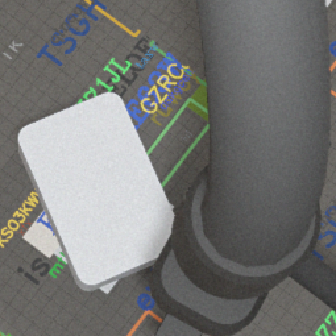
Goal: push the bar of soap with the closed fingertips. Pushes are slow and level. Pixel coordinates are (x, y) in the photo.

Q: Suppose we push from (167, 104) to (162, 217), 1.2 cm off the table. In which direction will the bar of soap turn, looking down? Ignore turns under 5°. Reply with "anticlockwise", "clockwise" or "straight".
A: clockwise
